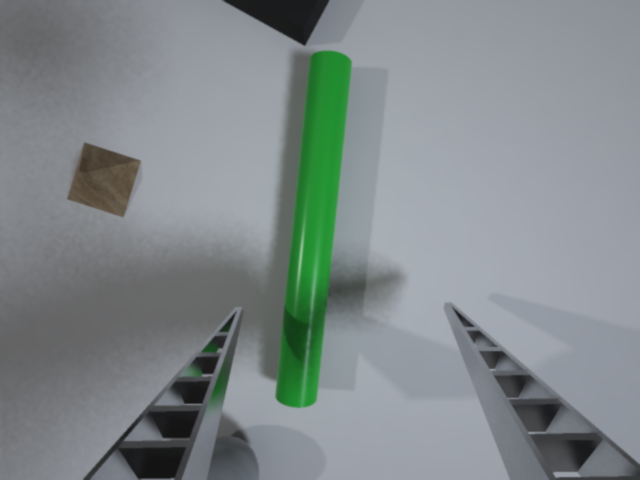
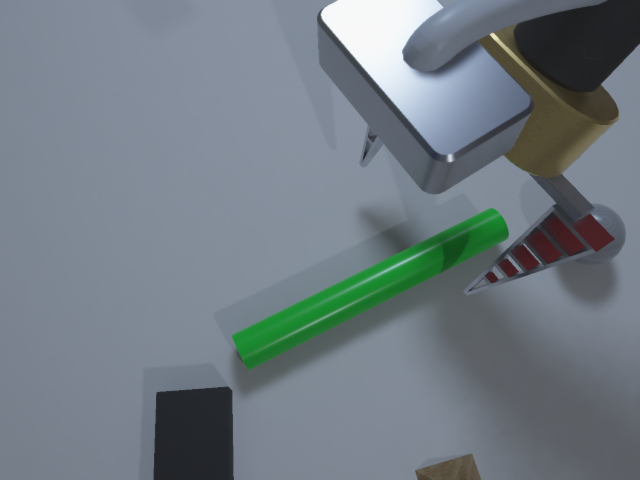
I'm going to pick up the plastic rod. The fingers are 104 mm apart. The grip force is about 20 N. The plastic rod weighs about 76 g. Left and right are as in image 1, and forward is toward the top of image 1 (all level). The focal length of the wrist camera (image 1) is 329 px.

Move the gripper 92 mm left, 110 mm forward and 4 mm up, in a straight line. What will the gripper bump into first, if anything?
Nothing

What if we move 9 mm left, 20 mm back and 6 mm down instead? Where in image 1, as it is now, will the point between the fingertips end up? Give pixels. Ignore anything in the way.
(326, 342)

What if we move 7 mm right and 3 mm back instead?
(357, 312)
